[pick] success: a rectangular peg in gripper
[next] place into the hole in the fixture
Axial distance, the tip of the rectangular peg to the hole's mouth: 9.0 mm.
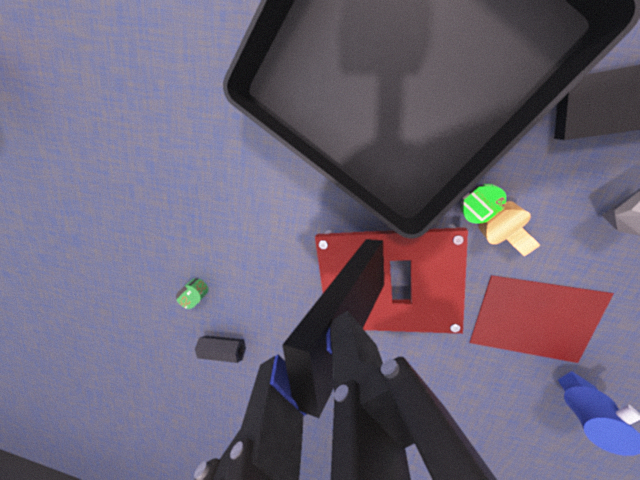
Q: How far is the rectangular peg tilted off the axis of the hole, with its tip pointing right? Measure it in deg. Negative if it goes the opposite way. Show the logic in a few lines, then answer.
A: Tip at (375, 262)
50 mm back along its center line: (348, 306)
If it were straight, that would be at (372, 309)
The difference has a component of 24.5 px left
At about 2.06 px/mm, that's 24.5 / 2.06 = 11.9 mm
Its rear end leans asin(11.9 / 50) = 14° that way, so its tip points right
=> 14
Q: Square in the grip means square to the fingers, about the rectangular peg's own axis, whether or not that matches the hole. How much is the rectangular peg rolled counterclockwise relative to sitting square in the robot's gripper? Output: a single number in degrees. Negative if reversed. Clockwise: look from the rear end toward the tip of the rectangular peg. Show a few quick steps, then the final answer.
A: Across its tip, its midline runs from (367, 261) to (383, 262)
Square in the fingers, that would run from (368, 265) to (382, 258)
So it's rolled about 34° clockwise
=> -34
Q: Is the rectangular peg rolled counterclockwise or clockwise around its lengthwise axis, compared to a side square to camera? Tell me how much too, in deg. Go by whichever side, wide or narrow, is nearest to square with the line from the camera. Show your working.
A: Across its tip, its midline runs from (367, 261) to (383, 262)
Square to the camera, that would run from (368, 257) to (382, 266)
So it's rolled about 29° counterclockwise
=> 29 deg counterclockwise
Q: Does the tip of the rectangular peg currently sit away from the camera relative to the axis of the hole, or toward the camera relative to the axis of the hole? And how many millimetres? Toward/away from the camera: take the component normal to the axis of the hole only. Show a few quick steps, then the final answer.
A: Tip at (375, 262), hole at (401, 283)
Gap along the axis ≈ 9.0 mm
Pushed straight in, it lands at (375, 255)
Its miss has a component of 27.1 px toward the camera
Scale that way ≈ 1.33 px/mm
Offset = 27.1 / 1.33 = 20.4 mm
=> 20.4 mm toward
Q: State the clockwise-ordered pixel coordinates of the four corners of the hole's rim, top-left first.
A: (390, 261), (410, 260), (411, 304), (392, 304)
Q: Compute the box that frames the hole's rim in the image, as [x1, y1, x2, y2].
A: [390, 260, 411, 304]
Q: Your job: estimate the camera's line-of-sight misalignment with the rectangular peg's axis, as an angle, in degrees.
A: 31
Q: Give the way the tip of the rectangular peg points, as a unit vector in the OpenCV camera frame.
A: [0.43, -0.35, 0.83]
